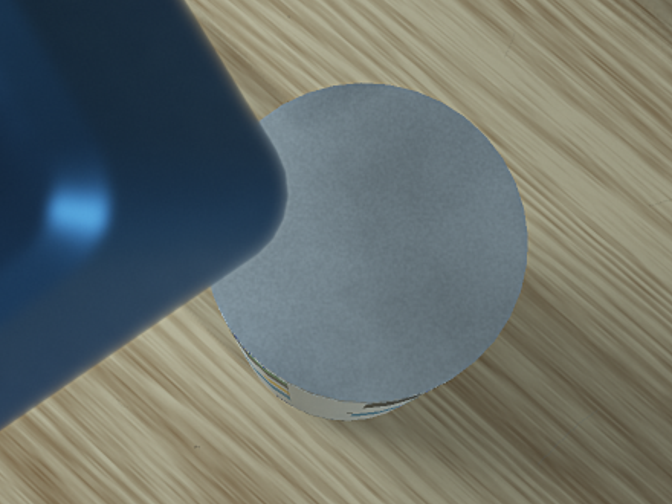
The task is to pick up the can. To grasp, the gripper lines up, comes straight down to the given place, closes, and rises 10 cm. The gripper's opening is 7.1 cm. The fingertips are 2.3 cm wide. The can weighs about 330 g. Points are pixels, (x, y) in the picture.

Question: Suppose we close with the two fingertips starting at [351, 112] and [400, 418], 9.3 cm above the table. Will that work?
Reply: Yes
